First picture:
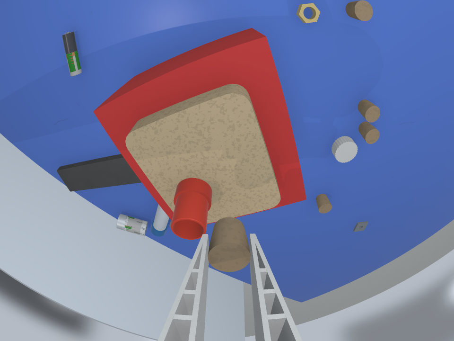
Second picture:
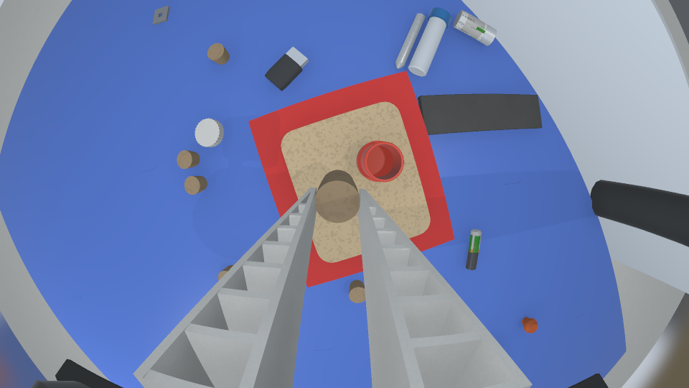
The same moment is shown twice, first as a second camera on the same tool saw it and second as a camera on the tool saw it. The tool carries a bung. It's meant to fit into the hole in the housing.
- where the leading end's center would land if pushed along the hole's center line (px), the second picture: (337, 184)
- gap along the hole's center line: 10 mm
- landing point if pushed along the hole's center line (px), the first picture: (228, 216)
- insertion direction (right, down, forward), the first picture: [0.01, -0.62, 0.78]
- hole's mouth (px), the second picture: (384, 161)
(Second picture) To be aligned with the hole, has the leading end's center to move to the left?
no
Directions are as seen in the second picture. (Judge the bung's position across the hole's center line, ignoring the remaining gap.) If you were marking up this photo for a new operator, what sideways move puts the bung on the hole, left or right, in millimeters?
Right, 27 mm
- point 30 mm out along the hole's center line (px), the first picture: (182, 270)
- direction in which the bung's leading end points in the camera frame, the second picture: [0.00, -0.37, 0.93]
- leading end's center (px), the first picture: (228, 229)
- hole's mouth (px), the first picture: (188, 229)
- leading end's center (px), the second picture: (337, 185)
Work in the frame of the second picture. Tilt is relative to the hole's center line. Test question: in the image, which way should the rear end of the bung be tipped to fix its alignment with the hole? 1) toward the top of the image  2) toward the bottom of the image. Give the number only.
1
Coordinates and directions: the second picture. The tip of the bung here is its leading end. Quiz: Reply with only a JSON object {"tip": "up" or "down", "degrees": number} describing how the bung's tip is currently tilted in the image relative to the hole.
{"tip": "up", "degrees": 14}
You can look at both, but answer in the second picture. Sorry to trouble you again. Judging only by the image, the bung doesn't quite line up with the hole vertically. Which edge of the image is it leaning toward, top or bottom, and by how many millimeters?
Bottom, 13 mm
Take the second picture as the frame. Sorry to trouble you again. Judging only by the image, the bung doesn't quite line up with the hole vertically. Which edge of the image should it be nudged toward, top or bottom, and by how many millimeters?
Top, 13 mm
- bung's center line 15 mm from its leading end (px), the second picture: (337, 196)
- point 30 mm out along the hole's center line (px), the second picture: (395, 163)
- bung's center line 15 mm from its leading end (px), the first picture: (229, 247)
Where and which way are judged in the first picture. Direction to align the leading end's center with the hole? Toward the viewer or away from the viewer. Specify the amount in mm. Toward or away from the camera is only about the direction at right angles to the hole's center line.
away, 17 mm
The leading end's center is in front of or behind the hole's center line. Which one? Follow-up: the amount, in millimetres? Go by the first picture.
in front, 17 mm
